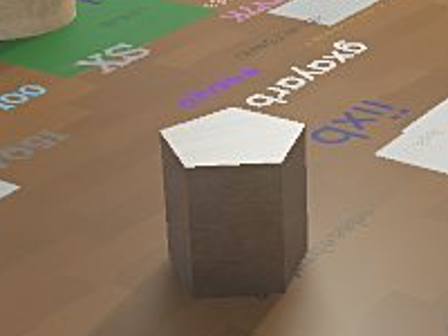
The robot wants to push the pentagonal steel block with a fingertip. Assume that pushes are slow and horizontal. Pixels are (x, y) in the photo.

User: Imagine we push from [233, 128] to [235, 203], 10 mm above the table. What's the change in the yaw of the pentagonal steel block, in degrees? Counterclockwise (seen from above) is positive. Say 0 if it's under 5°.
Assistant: 0

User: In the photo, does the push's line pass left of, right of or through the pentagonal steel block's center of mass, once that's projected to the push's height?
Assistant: Through it

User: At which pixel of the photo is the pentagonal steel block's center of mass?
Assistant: [236, 202]

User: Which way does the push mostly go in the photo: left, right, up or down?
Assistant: down
